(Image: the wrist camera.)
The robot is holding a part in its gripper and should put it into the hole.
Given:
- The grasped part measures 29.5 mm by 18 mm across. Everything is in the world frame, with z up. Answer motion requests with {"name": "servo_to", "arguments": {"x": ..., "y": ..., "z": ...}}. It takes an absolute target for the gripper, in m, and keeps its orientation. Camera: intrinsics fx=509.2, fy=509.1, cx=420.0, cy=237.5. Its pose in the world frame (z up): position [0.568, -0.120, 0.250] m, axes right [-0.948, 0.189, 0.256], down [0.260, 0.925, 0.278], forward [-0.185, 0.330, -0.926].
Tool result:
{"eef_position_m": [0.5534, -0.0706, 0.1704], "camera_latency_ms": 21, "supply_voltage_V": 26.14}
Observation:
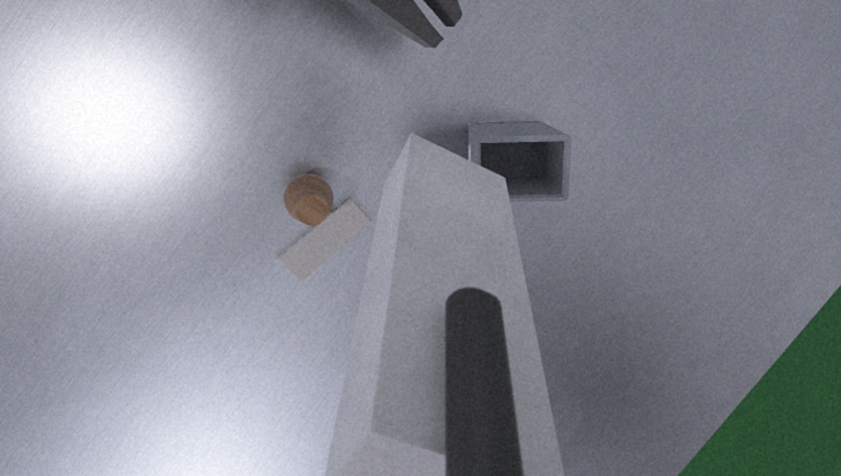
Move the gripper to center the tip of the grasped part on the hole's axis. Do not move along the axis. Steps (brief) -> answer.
Now at [0.5534, -0.0706, 0.1704]
Move by [-0.0265, 0.0125, 0.0096]
x: 0.5534 - 0.0265 = 0.5269
y: -0.0706 + 0.0125 = -0.0581
z: 0.1704 + 0.0096 = 0.1800
=> {"name": "servo_to", "arguments": {"x": 0.5269, "y": -0.0581, "z": 0.1800}}
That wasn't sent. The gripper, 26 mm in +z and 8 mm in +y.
{"name": "servo_to", "arguments": {"x": 0.5534, "y": -0.0626, "z": 0.1964}}
